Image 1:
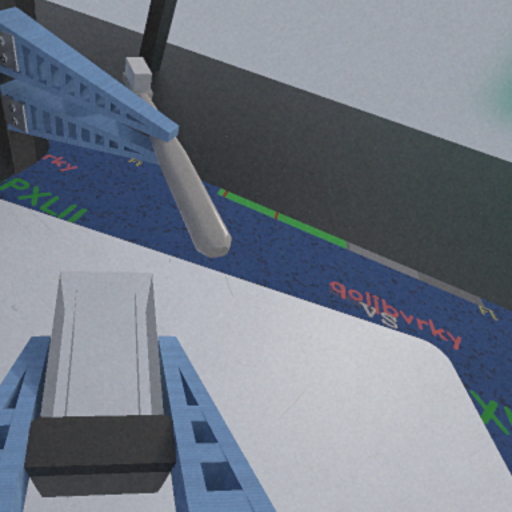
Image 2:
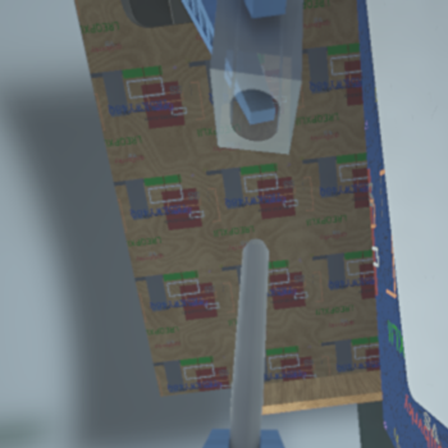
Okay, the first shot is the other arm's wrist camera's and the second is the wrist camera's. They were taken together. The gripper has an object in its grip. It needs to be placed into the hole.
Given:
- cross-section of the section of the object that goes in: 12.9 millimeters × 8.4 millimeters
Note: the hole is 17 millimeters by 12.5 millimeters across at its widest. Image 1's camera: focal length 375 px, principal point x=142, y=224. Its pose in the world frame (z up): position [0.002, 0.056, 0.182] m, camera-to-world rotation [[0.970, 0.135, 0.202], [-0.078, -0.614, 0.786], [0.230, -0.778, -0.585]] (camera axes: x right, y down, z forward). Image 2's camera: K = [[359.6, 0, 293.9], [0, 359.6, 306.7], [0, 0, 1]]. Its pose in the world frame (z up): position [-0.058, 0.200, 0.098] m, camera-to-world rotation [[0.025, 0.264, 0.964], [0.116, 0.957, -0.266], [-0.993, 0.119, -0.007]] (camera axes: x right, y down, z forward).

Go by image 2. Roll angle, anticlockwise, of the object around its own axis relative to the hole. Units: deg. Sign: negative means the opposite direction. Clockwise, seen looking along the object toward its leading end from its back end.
1
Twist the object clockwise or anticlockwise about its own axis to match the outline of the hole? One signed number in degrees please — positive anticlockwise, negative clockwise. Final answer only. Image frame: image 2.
-1
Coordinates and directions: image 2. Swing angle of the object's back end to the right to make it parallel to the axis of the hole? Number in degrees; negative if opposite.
0
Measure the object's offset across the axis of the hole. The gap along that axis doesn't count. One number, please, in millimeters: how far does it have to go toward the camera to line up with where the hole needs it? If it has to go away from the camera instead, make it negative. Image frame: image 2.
+36.7 mm
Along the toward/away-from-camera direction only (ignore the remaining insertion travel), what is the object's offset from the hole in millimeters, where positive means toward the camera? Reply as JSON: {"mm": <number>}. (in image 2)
{"mm": -36.7}
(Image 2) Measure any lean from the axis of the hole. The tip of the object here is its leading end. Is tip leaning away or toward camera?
away
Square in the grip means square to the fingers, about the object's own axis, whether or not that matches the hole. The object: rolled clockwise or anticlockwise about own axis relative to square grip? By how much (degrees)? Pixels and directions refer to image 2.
0 degrees
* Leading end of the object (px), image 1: x=218, y=252
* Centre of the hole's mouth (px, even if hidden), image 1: x=106, y=293
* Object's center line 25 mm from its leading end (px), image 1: x=193, y=202
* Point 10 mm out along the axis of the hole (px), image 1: x=106, y=265
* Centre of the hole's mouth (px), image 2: x=255, y=117
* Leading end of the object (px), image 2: x=256, y=246
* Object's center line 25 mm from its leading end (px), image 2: x=252, y=313
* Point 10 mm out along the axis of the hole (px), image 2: x=253, y=151
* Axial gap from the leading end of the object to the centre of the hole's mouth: 18.1 mm
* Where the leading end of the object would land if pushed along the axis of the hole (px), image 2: x=258, y=198
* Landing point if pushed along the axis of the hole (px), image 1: x=229, y=298
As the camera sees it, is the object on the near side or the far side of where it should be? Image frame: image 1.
the far side
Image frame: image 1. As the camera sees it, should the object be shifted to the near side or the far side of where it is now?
the near side
